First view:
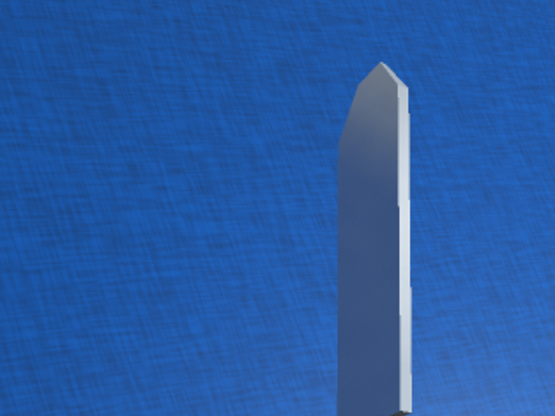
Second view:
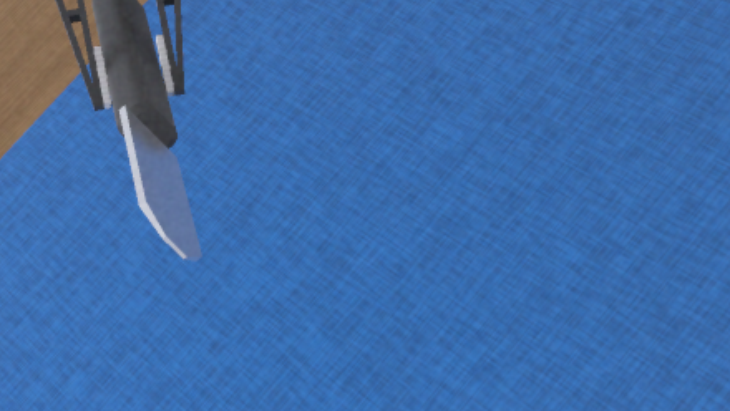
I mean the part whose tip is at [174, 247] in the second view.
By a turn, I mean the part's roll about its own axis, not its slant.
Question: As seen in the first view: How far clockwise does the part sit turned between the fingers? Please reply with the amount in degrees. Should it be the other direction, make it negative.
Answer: 31
